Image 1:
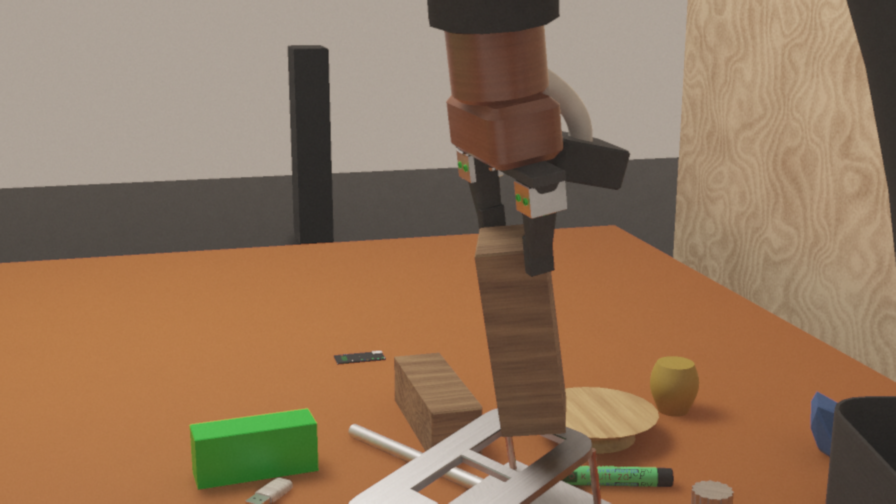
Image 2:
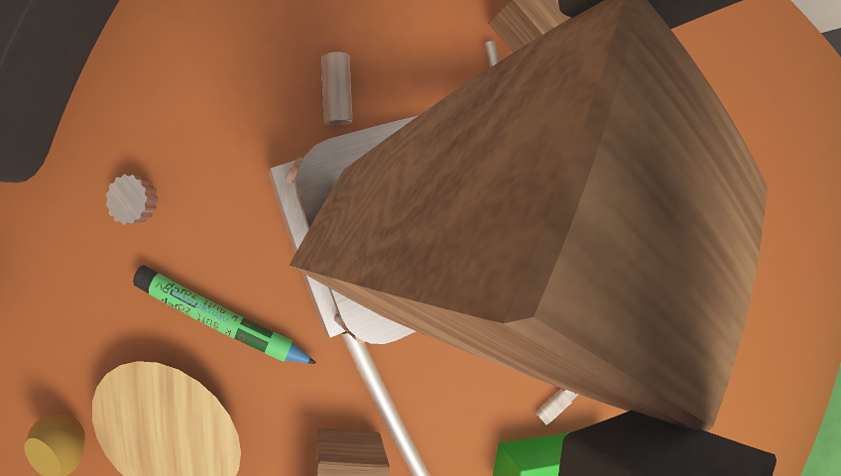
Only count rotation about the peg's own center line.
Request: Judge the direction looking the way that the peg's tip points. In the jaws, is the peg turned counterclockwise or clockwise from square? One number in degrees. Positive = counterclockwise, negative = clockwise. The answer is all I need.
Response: -30.2
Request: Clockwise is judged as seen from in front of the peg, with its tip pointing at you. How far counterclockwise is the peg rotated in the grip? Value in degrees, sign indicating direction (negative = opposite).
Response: 30.2
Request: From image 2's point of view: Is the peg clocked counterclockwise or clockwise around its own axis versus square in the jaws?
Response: clockwise
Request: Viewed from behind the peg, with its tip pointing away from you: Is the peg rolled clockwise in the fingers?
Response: yes
